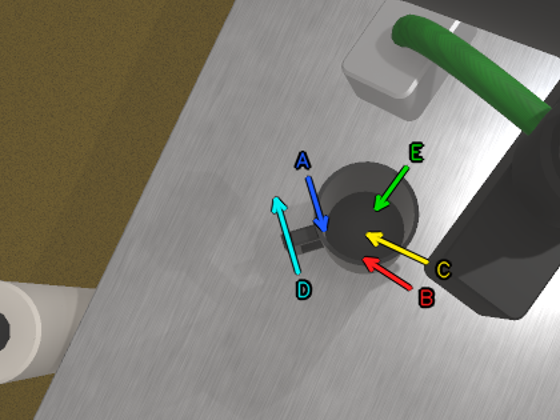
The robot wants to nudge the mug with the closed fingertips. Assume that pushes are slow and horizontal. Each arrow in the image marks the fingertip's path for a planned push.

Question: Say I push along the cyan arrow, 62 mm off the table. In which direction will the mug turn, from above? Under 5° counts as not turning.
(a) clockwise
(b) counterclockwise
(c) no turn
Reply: a
